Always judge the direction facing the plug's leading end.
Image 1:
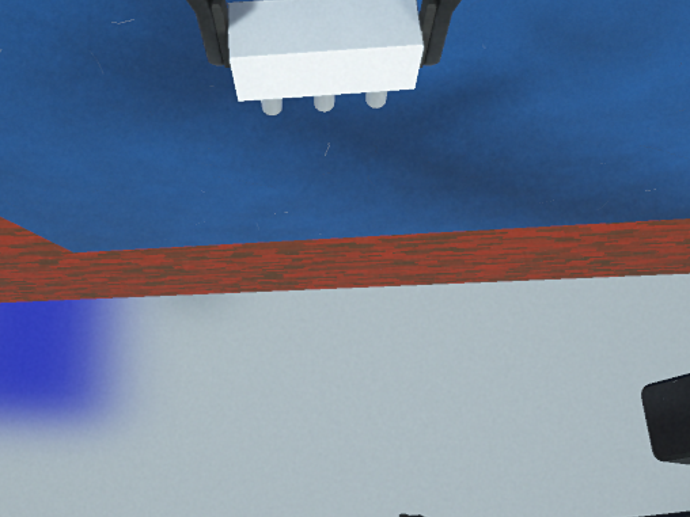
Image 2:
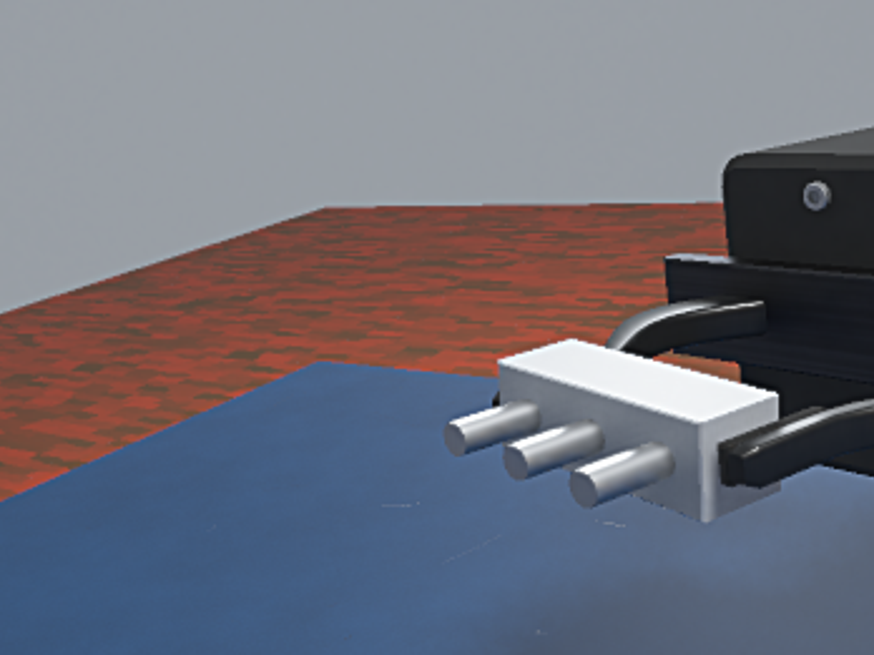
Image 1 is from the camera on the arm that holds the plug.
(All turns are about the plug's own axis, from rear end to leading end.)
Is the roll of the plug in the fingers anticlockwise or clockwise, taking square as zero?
Clockwise
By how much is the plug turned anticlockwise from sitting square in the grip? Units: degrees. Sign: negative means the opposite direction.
-5
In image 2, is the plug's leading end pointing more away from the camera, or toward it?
Toward
